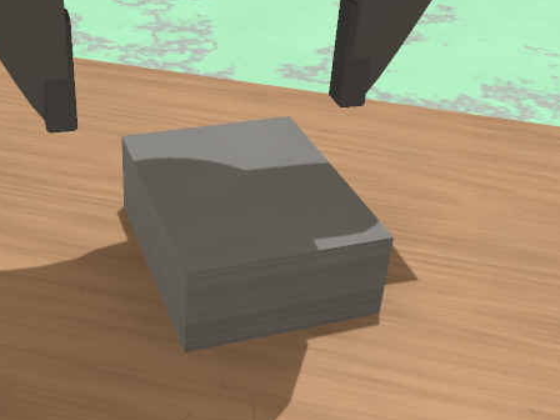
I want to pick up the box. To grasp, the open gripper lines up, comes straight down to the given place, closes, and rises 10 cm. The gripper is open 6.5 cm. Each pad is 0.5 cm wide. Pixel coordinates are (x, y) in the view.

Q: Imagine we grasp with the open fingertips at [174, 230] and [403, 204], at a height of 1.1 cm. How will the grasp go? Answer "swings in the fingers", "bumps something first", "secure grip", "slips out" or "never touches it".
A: bumps something first
